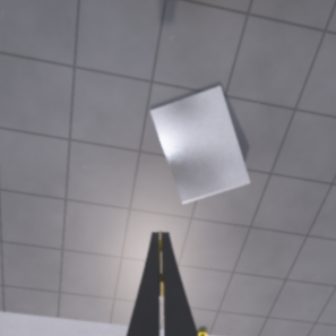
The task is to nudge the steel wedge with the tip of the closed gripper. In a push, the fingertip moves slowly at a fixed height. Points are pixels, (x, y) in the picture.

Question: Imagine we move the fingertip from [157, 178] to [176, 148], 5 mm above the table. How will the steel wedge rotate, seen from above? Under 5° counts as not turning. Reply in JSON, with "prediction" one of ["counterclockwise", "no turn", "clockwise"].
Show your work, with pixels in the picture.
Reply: In the picture, it goes mostly up.
The center of mass is at [203, 155].
The push's line passes left of the center of mass.
Pushing up, left of the center of mass, turns it clockwise.
Answer: {"prediction": "clockwise"}
